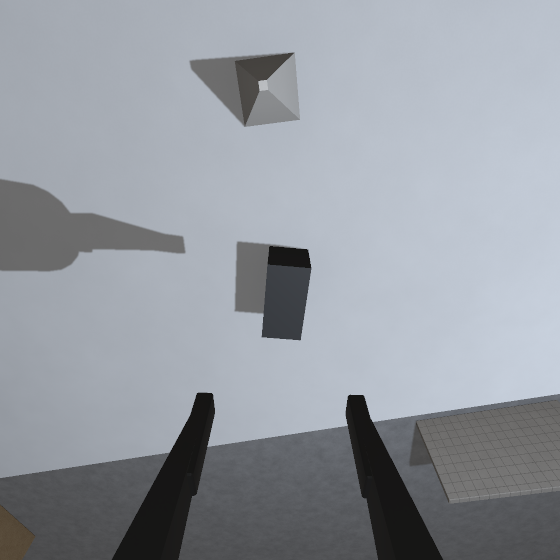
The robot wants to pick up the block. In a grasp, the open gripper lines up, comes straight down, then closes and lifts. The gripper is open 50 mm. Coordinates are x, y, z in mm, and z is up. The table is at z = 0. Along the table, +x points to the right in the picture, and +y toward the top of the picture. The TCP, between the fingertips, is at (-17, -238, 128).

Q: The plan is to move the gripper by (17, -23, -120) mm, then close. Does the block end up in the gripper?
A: No.

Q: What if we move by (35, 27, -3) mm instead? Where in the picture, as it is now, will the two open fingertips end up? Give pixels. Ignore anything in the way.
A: (309, 341) and (452, 343)

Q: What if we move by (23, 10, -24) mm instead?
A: (276, 341) and (393, 342)
